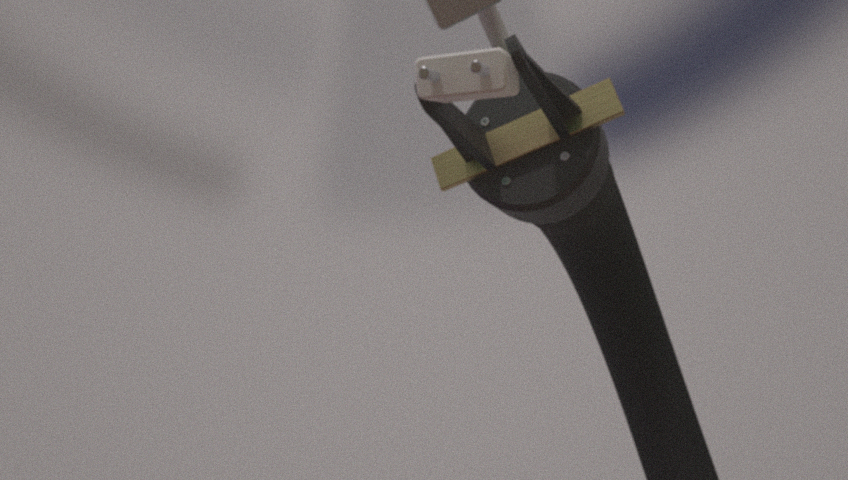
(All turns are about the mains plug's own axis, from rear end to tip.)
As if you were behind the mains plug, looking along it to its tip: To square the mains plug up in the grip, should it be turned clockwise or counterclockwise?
Clockwise
